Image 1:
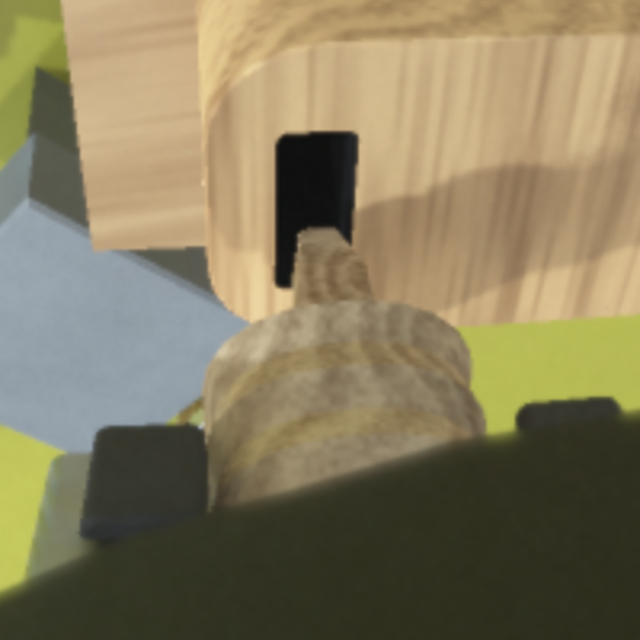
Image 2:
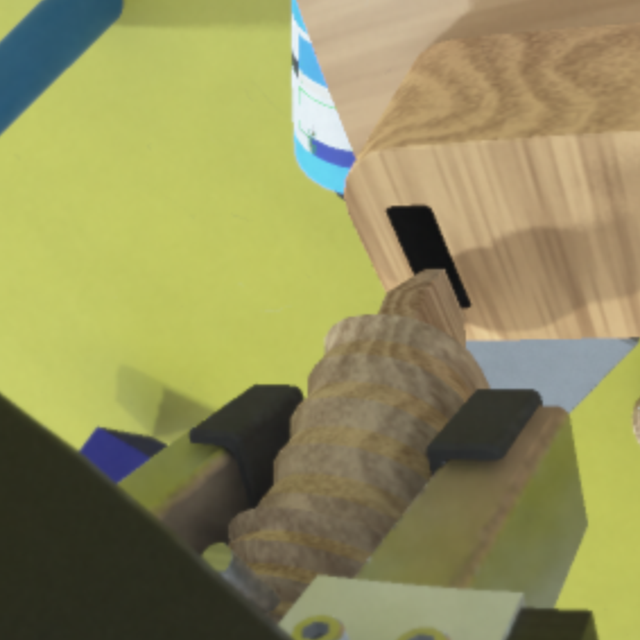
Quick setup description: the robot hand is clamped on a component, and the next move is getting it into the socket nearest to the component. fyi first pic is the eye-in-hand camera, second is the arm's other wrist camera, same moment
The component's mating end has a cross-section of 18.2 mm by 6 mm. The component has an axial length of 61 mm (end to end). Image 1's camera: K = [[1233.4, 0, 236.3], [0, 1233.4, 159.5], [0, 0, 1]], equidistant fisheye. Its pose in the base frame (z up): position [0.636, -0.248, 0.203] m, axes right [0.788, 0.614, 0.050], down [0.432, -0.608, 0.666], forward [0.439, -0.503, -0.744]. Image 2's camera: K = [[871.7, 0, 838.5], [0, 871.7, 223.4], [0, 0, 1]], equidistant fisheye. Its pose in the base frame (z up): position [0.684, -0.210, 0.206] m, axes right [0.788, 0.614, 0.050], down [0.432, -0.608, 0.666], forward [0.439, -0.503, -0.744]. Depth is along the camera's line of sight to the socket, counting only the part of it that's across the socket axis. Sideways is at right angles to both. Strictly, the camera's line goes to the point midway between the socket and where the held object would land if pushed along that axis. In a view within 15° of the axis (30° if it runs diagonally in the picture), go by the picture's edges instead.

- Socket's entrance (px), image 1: (314, 214)
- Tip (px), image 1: (316, 268)
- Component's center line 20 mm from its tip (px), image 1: (341, 446)
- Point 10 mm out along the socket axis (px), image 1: (326, 300)
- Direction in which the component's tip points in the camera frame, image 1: [-0.05, -0.65, 0.76]
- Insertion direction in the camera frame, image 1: [-0.05, -0.67, 0.74]
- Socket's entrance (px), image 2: (429, 259)
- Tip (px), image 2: (444, 295)
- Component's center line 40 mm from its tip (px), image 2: (362, 551)
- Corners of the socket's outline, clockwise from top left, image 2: (383, 206), (430, 204), (473, 308), (429, 309)
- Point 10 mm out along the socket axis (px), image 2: (408, 315)
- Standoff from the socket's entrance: 0.6 mm
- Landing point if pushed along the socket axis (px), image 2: (445, 291)
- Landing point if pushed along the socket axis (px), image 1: (316, 262)
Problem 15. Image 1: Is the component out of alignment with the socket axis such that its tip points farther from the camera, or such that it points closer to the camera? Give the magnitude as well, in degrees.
Farther, 1 deg
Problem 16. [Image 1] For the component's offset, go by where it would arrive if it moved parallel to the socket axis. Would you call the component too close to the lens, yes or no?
No
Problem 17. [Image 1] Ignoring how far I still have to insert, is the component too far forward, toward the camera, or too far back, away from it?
It's too far back.
